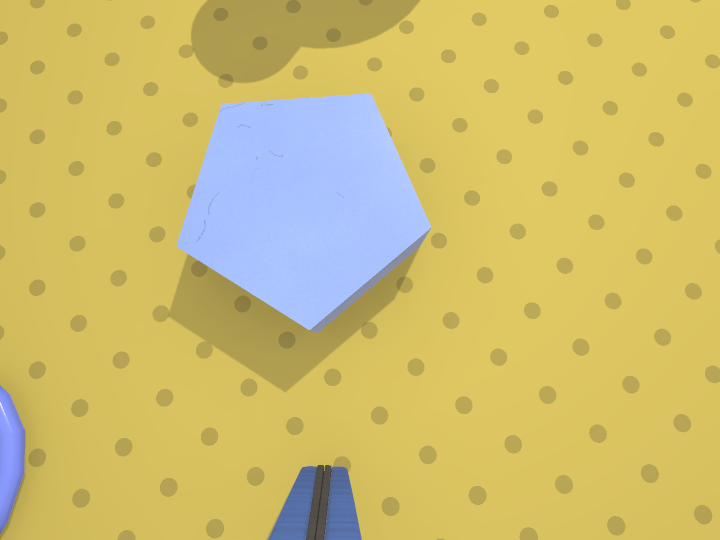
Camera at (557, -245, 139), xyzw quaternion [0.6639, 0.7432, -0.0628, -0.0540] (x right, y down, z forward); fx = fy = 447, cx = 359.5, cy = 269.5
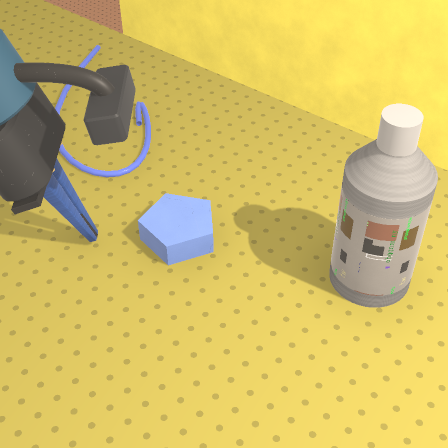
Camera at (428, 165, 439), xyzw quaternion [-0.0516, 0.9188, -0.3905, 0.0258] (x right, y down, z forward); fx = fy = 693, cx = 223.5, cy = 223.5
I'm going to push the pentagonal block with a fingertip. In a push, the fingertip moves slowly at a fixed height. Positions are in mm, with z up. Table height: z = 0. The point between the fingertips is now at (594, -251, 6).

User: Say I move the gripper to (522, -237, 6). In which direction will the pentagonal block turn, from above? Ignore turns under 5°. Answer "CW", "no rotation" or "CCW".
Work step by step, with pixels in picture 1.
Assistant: The push goes from (324, 474) to (401, 231).
In picture 1, it goes mostly up.
The center of mass is at (307, 210). Projected to the push's height, it's at (309, 215).
The push's line passes right of the center of mass.
Pushing up, right of the center of mass, turns it counterclockwise.
Answer: CCW
